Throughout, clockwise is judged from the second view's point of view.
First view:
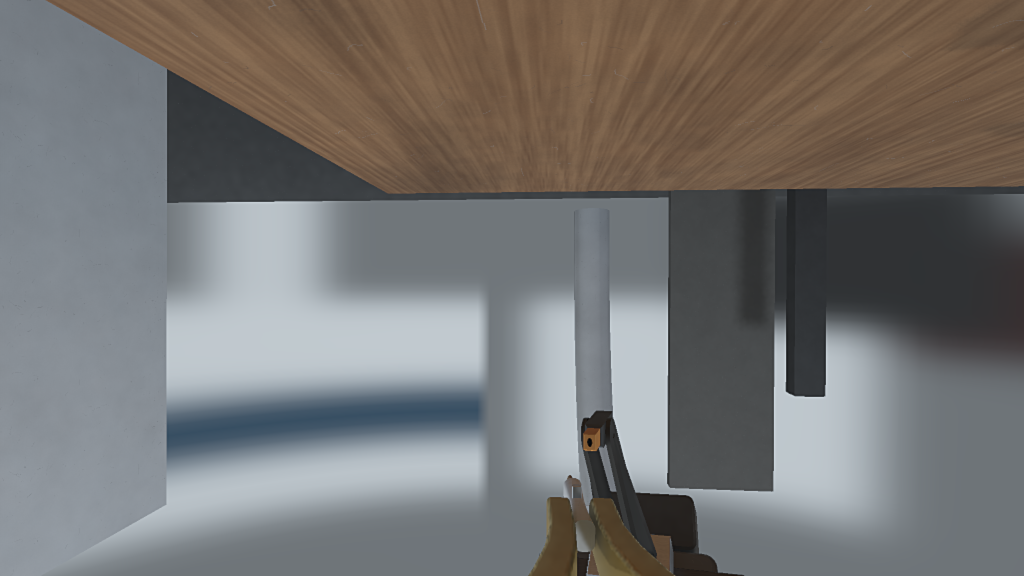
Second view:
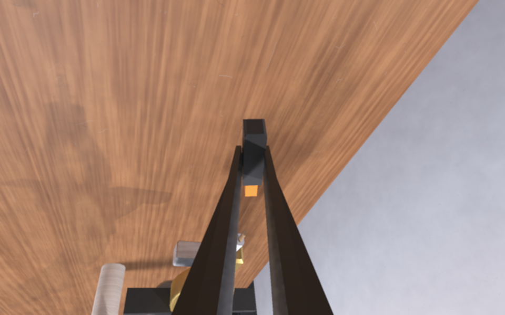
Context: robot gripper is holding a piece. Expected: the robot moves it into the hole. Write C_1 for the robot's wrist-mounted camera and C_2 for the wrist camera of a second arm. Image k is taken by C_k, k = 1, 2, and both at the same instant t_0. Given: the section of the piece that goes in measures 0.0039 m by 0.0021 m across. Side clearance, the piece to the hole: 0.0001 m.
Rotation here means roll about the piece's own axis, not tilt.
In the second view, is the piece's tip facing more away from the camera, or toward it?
Toward
